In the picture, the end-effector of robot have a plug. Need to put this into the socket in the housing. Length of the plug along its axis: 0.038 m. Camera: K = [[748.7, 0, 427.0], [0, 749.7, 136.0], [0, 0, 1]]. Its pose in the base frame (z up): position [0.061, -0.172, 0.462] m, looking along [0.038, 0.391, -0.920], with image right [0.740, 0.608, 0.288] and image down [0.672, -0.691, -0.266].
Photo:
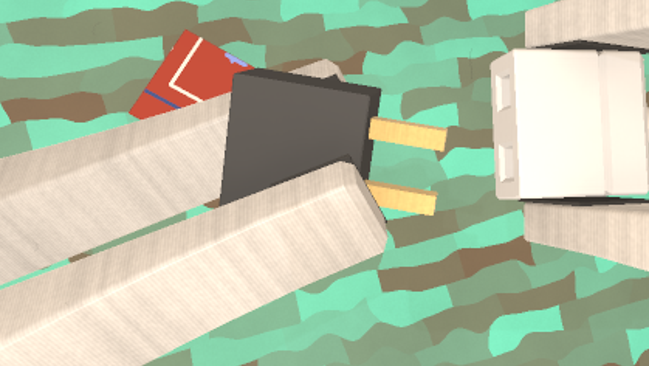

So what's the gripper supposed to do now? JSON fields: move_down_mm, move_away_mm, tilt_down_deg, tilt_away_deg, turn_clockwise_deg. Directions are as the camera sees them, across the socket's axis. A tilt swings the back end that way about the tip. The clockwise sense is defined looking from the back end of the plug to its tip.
{"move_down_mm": -7.7, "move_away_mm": -12.6, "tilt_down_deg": 11, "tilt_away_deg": -18, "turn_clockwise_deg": -16}
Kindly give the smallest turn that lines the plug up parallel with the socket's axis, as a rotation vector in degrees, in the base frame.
[-11, 10, 15]
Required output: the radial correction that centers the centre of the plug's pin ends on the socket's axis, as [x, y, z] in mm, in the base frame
[-3.6, 2.6, 14.0]
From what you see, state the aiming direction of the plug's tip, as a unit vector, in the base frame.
[0.84, 0.46, 0.30]
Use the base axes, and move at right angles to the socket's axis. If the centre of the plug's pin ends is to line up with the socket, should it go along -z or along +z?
+z
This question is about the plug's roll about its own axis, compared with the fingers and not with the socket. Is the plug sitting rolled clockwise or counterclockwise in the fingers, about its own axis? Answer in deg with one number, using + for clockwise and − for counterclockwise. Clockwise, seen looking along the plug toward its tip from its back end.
-28
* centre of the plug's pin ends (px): [440, 172]
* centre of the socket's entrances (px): [504, 126]
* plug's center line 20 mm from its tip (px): [332, 153]
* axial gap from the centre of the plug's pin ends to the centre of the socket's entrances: 7.8 mm
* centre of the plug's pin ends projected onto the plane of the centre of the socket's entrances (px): [481, 171]
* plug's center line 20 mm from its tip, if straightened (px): [329, 174]
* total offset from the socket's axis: 14.7 mm
